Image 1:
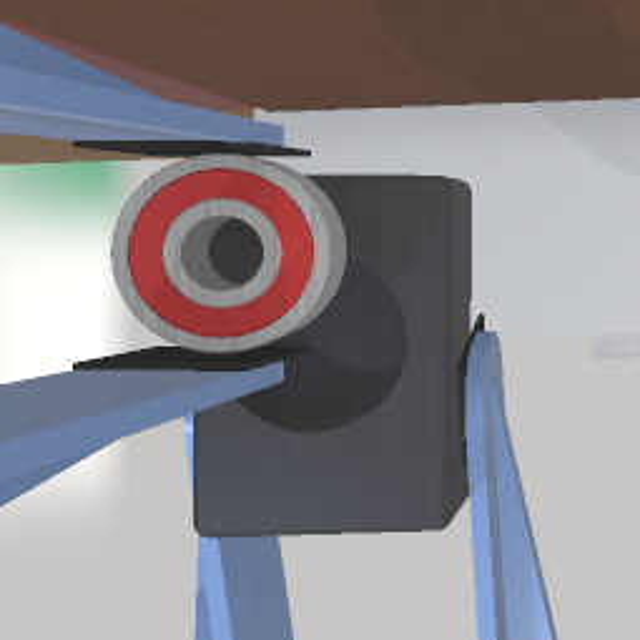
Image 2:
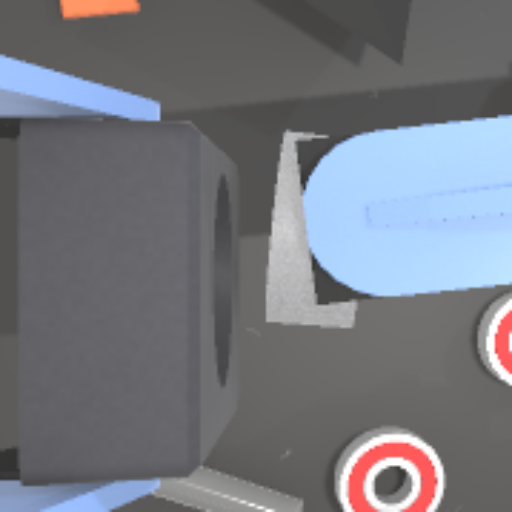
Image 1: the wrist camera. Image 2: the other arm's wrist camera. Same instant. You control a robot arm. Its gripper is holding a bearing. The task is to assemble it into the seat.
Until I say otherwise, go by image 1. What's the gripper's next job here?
Swing the bearing's tail end 6° away from the camera, pivoting on its leading end. Move the bearing 15.5 mm down in the image and 4.3 mm toward the camera. Then guide it straight in.

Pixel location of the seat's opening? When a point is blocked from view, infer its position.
(312, 342)

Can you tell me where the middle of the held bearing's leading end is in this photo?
(247, 250)

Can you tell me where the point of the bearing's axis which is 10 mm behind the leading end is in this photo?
(226, 252)

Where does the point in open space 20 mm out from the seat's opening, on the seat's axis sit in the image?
(264, 359)

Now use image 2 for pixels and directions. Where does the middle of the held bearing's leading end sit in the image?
(276, 226)

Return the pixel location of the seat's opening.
(223, 280)

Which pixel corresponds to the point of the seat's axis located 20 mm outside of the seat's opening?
(382, 279)

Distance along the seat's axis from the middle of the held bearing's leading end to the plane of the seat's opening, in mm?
5.9 mm

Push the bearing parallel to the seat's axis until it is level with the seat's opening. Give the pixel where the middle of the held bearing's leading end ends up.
(232, 225)

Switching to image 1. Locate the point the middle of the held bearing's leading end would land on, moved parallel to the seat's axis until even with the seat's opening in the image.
(262, 249)
